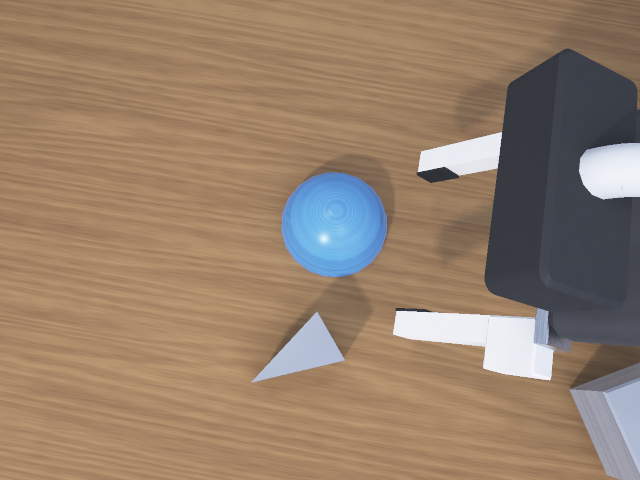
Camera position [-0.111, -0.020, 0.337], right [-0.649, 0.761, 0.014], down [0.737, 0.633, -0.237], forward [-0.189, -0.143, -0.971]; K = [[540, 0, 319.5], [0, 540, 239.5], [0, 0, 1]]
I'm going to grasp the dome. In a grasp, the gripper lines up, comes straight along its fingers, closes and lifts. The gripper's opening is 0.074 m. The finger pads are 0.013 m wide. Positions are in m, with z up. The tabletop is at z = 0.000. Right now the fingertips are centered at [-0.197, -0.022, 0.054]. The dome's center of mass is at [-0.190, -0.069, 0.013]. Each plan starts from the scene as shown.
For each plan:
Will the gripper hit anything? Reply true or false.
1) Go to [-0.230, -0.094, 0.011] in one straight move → true
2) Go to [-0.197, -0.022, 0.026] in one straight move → false
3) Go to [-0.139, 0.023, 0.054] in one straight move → false
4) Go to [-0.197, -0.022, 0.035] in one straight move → false
